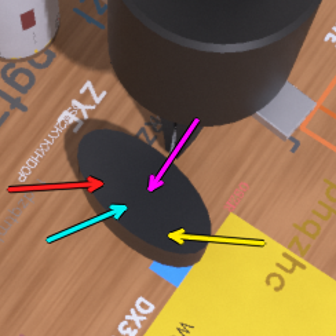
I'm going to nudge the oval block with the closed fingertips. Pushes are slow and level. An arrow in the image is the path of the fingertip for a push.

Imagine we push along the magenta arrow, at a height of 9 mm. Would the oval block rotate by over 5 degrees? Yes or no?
No
